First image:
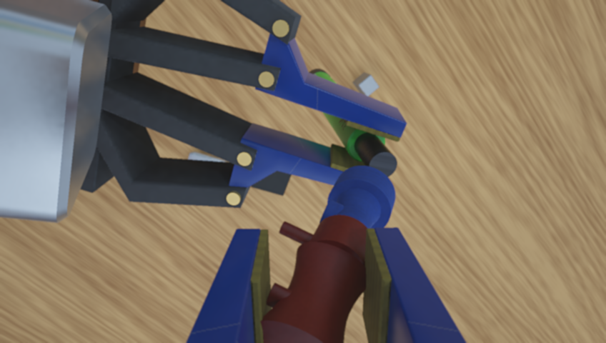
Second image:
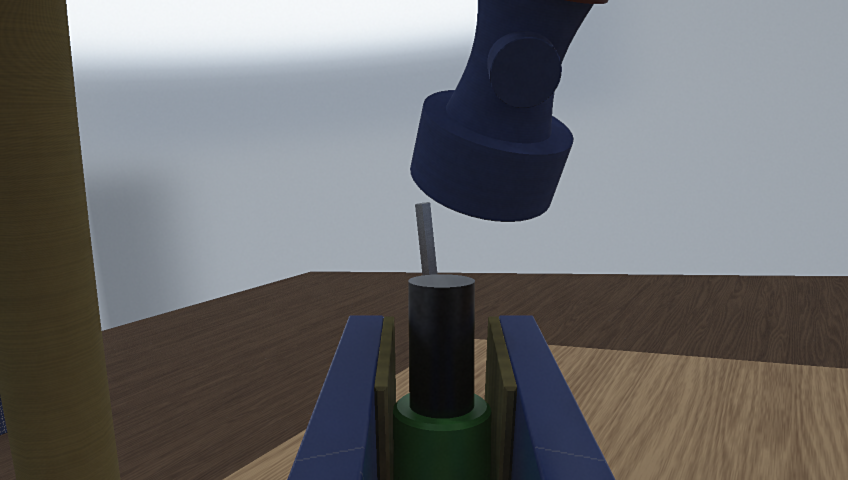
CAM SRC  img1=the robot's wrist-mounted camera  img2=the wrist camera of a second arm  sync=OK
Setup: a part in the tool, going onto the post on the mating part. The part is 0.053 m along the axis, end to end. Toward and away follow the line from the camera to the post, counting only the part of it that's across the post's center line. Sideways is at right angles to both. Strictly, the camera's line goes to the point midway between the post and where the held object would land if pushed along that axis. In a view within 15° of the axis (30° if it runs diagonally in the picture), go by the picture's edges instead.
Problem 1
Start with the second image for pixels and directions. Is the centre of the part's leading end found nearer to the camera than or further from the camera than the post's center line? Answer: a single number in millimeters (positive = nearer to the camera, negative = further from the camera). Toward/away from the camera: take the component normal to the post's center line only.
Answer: 8

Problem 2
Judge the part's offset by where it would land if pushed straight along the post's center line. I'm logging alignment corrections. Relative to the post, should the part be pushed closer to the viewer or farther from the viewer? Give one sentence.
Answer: It should be pushed farther from the viewer.

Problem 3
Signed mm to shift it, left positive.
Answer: 5 mm

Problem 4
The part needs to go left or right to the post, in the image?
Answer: Left

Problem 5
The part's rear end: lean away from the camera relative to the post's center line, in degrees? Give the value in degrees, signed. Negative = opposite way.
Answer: -26

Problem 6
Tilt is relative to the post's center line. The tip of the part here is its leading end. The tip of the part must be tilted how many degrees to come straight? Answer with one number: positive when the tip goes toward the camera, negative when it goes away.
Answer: +26°

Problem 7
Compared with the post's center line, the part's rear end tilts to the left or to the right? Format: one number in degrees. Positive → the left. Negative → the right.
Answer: -13

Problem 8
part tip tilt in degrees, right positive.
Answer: -13
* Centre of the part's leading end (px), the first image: [365, 192]
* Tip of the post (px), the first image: [383, 165]
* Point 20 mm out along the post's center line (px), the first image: [407, 197]
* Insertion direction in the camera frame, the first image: [-0.15, -0.42, 0.89]
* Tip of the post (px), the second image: [441, 280]
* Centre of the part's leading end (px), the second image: [480, 183]
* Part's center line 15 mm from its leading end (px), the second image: [516, 56]
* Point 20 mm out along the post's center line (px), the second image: [441, 128]
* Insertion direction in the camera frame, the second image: [0.01, 0.99, 0.12]
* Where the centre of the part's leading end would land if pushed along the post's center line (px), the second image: [479, 294]
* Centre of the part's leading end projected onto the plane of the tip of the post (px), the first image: [352, 172]

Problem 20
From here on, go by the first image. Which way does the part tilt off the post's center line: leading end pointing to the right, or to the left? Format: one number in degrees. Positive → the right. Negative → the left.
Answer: 25

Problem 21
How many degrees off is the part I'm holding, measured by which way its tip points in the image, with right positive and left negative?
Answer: 25°
